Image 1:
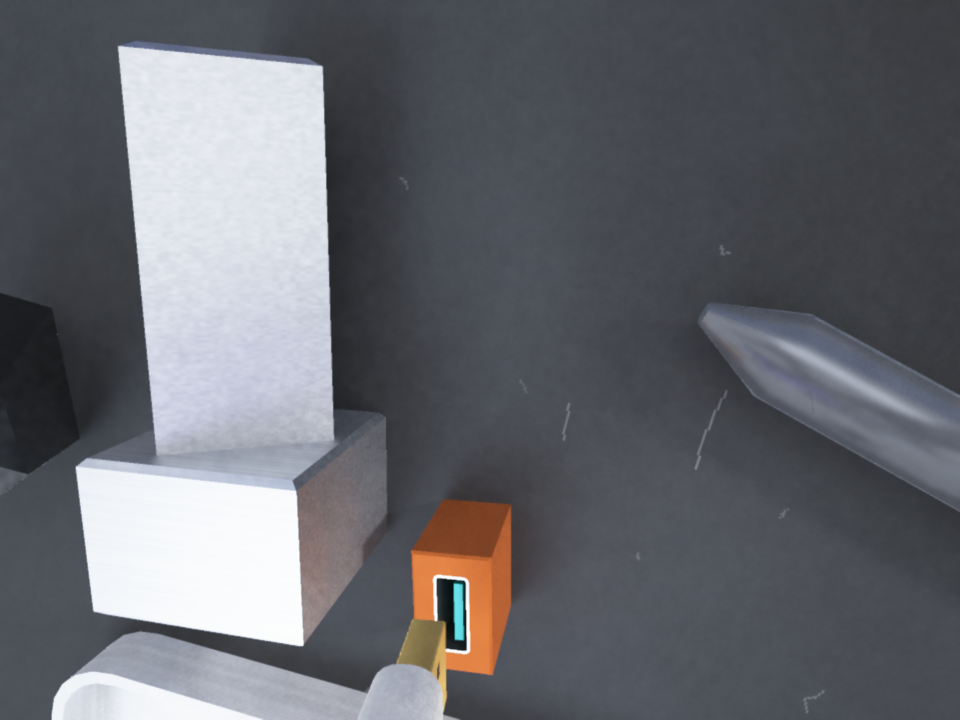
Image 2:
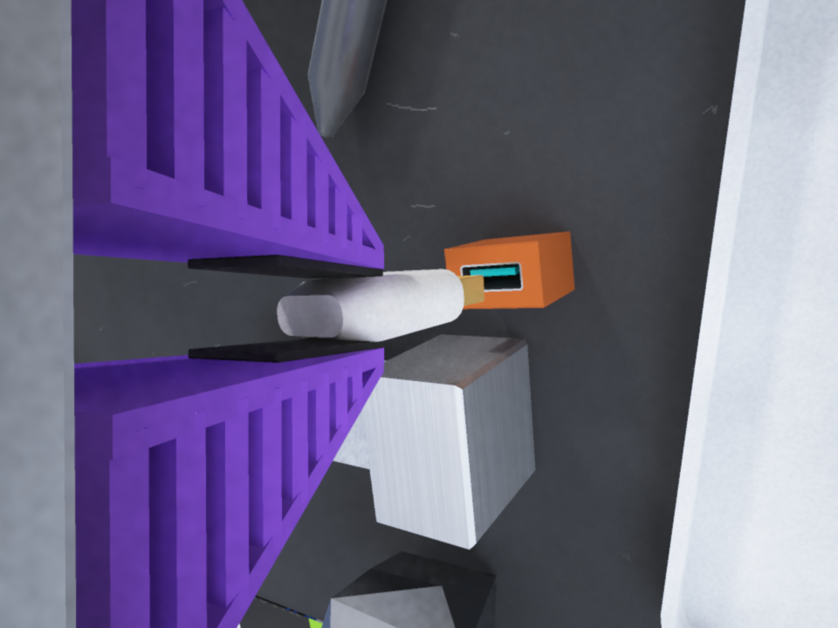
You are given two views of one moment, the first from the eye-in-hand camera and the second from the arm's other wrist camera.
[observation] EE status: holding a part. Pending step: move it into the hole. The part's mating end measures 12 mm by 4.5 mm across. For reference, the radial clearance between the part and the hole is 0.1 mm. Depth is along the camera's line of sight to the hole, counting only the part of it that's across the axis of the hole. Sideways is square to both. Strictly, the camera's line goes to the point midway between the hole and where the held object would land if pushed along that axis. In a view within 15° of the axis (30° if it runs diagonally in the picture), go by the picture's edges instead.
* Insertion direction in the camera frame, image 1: [0.20, -0.20, 0.96]
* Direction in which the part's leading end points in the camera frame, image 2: [0.55, -0.13, 0.82]
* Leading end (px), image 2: [454, 288]
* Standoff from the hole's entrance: 12 mm
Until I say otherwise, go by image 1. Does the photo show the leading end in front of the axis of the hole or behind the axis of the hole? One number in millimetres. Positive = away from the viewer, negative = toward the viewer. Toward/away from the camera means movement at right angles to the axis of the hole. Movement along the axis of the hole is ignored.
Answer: -1
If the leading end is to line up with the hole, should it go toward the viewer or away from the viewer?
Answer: Away
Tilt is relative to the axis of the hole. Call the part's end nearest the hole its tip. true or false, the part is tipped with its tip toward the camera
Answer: false
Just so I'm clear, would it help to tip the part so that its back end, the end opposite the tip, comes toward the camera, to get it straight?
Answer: No
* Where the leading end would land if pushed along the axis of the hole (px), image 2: [484, 277]
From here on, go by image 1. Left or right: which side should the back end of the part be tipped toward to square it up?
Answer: Left
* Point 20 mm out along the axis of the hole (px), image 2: [438, 297]
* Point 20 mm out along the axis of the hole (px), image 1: [411, 711]
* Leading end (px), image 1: [429, 658]
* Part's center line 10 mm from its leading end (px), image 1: [413, 715]
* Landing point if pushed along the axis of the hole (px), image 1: [451, 606]
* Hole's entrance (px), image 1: [451, 614]
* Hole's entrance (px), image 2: [490, 277]
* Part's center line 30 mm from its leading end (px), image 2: [340, 310]
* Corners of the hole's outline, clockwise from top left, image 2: [461, 267], [519, 263], [521, 288], [464, 290]
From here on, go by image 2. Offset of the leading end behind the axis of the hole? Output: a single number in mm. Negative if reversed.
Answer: 1
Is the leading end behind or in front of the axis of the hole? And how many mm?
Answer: Behind, 1 mm
